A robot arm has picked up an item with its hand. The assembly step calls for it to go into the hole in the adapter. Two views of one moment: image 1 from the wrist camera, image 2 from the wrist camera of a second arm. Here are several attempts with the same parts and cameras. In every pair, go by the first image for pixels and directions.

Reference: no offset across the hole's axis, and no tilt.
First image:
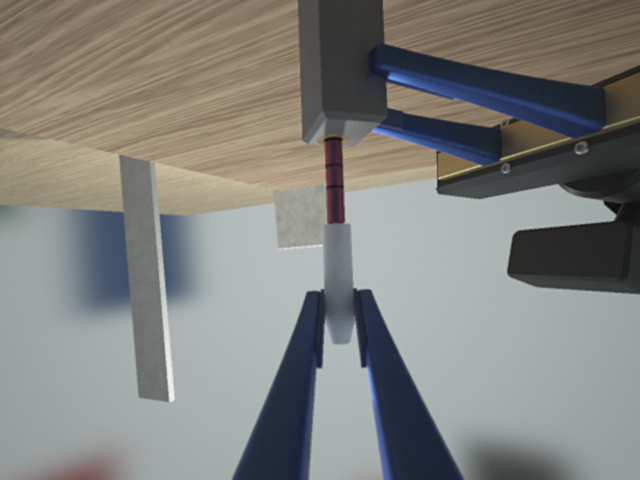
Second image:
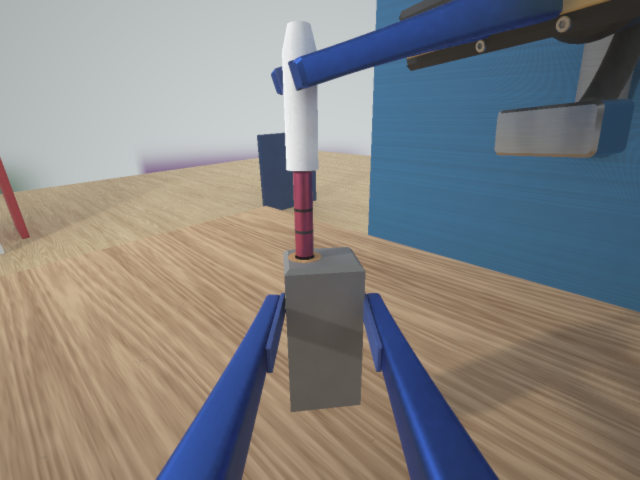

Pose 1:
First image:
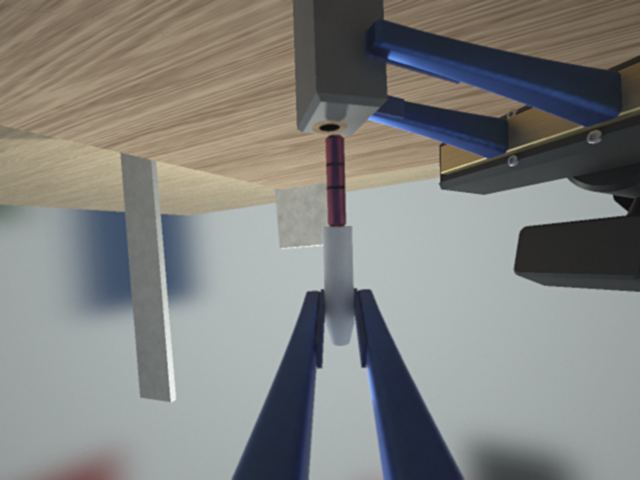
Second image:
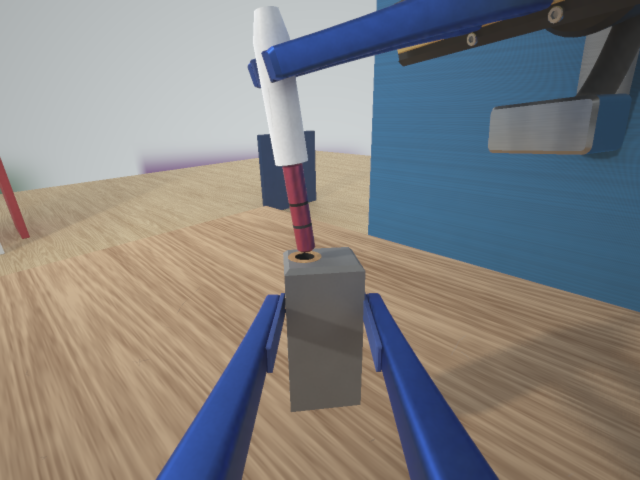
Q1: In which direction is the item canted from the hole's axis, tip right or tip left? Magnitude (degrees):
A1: Right, 0.5 deg

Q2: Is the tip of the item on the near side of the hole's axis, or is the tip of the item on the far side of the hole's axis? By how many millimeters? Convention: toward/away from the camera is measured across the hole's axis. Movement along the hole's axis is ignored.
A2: 0 mm

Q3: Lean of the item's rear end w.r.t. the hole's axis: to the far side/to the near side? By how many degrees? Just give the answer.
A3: Far side, 8.0 deg
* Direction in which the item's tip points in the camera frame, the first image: [-0.03, -1.00, -0.09]
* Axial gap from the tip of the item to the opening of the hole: 3 mm

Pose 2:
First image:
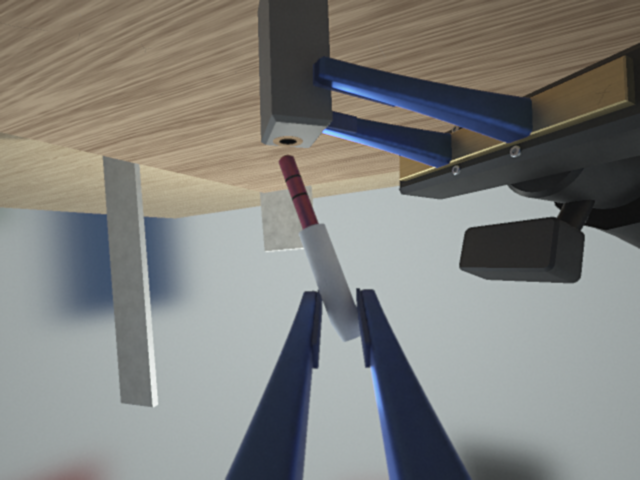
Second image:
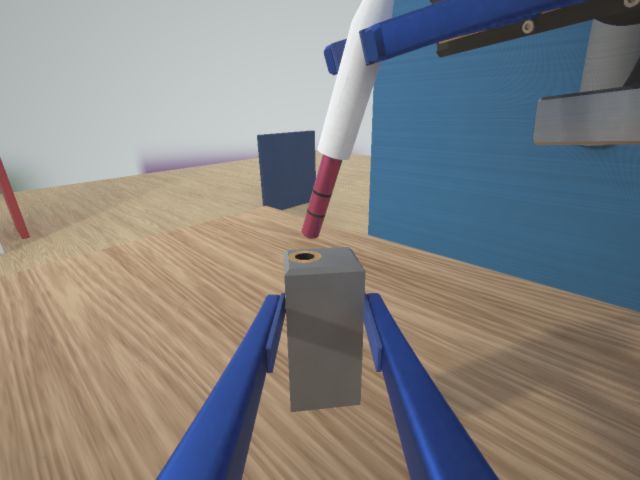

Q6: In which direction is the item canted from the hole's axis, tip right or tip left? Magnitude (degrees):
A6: Left, 17.1 deg

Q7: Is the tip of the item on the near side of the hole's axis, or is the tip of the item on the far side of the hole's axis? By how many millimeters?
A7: Near side, 2 mm

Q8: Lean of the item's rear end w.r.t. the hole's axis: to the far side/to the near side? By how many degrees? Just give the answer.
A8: Near side, 11.0 deg
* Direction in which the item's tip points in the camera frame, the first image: [-0.34, -0.92, 0.21]
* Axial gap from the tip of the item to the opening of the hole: 7 mm

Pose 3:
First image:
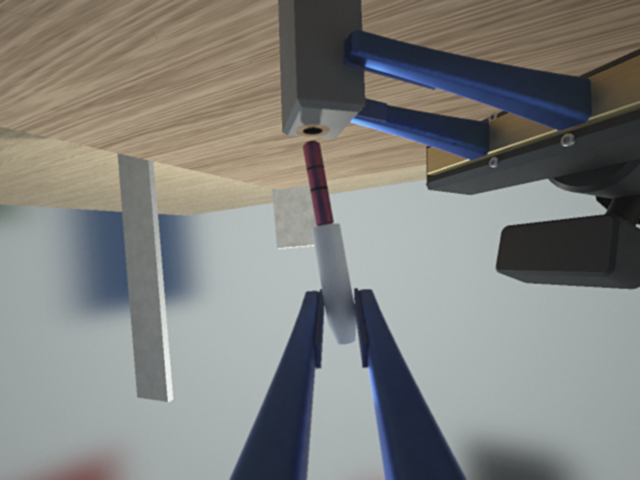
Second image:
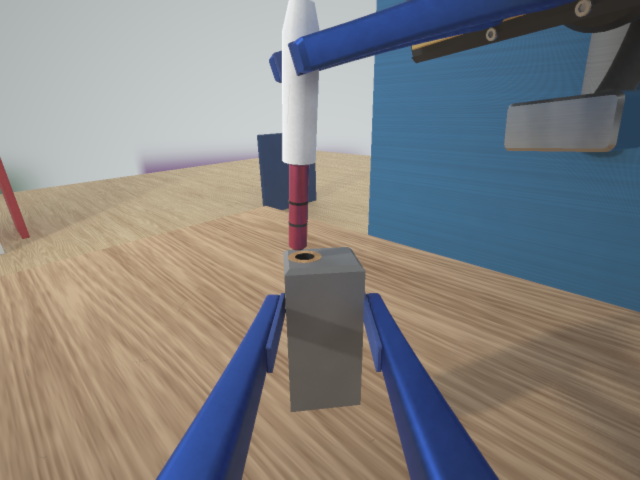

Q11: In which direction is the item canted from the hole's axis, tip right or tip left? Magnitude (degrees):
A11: Left, 7.9 deg

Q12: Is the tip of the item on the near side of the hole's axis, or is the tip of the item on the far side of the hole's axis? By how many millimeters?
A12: Far side, 2 mm

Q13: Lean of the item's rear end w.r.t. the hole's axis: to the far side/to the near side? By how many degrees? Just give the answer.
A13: 0.0 deg
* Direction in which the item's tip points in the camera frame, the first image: [-0.17, -0.98, 0.04]
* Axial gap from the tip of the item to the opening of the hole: 3 mm

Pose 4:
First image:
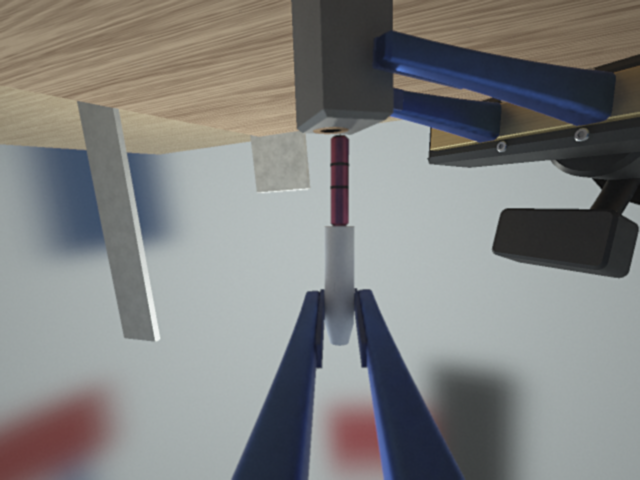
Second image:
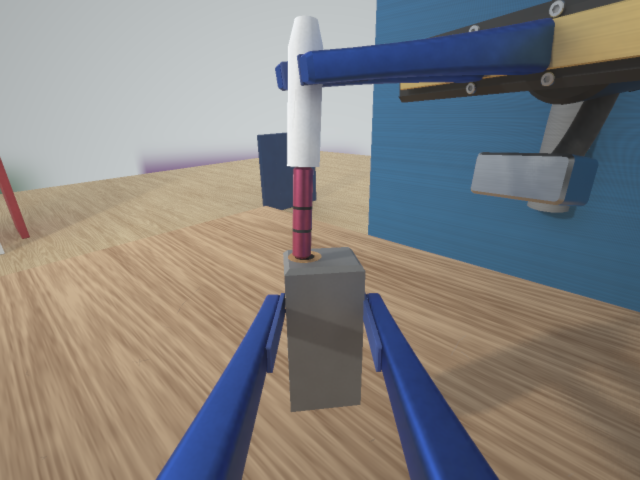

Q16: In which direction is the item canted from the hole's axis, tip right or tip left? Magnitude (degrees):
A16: Right, 1.6 deg

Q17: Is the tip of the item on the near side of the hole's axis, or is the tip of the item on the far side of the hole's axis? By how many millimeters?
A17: Far side, 3 mm

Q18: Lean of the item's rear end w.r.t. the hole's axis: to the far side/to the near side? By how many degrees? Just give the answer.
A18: Near side, 3.7 deg
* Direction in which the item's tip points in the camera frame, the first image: [0.00, -1.00, -0.07]
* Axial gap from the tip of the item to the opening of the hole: 1 mm

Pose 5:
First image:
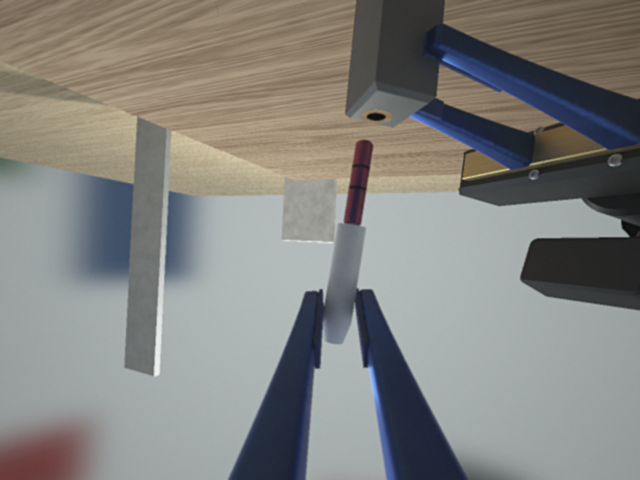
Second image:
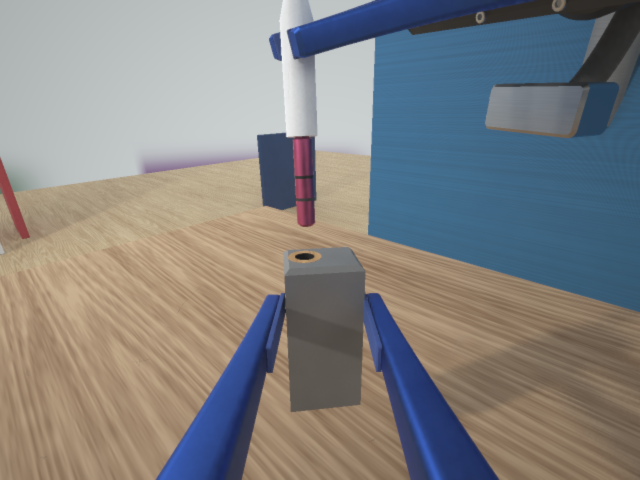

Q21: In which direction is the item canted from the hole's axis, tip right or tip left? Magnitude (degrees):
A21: Right, 3.4 deg

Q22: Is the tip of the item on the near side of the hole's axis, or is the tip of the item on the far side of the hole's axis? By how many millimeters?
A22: Near side, 2 mm
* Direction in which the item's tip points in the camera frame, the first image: [0.16, -0.99, 0.04]
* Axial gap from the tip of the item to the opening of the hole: 10 mm
